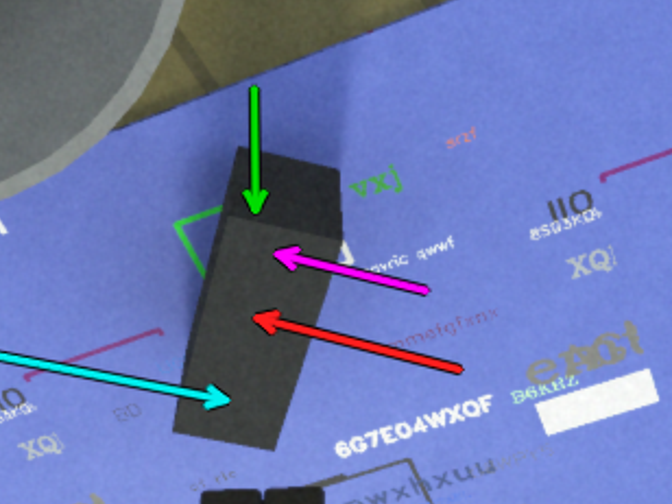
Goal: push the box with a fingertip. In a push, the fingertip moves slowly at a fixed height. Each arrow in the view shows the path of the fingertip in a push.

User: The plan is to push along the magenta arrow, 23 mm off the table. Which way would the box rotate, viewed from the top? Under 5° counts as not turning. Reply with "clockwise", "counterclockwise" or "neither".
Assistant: counterclockwise
